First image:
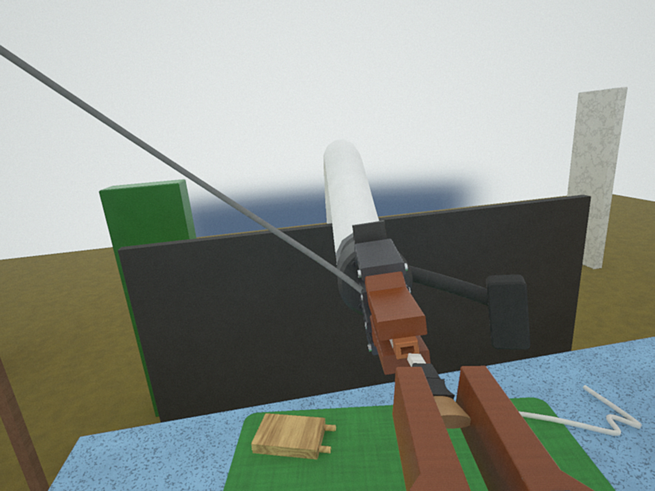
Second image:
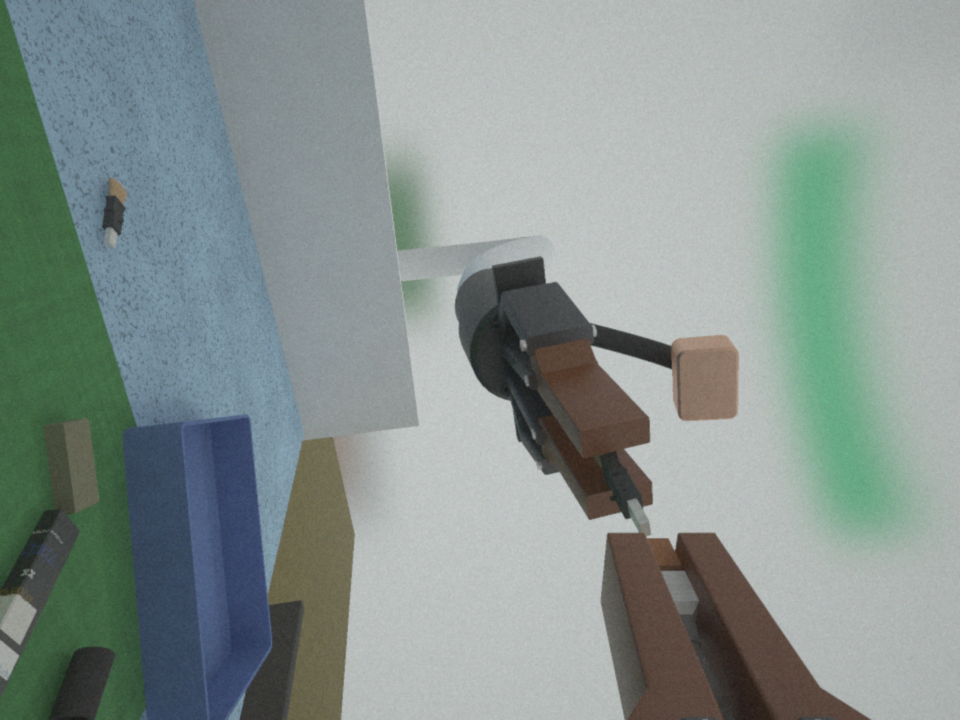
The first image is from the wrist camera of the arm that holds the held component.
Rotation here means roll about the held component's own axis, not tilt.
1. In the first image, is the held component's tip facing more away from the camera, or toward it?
away
